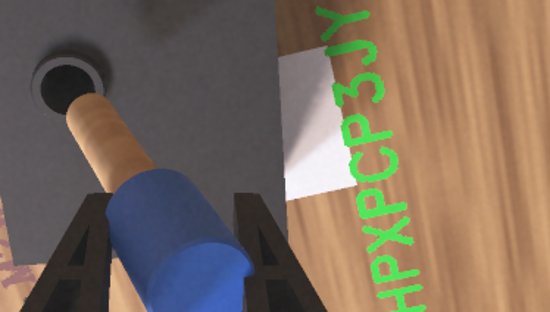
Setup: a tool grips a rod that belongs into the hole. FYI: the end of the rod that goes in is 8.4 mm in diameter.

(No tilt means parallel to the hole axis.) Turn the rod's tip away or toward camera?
toward
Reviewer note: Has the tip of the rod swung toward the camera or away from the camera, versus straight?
The tip has swung 6.6° away from the camera.
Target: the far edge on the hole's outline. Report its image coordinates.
(62, 114)
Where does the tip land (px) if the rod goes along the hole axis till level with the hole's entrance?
(95, 89)
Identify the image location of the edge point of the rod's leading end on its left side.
(66, 112)
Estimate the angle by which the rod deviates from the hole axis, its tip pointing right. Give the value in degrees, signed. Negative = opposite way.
-17.9
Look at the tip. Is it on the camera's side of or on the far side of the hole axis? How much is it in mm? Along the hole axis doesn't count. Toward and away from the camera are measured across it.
1.5 mm to the camera's side
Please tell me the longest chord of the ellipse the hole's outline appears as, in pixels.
55
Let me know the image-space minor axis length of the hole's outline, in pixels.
50
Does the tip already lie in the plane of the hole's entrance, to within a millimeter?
no
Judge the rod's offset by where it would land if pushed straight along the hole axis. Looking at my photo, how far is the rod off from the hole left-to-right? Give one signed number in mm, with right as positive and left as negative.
+4.9 mm
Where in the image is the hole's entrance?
(67, 90)
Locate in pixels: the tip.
(89, 115)
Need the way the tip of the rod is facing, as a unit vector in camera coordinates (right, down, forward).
[-0.32, -0.37, 0.88]
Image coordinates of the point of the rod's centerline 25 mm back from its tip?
(129, 177)
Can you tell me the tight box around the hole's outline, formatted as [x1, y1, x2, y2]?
[40, 64, 95, 115]
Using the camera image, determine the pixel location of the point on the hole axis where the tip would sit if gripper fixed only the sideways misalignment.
(60, 117)
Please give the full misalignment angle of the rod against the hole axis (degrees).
19.0
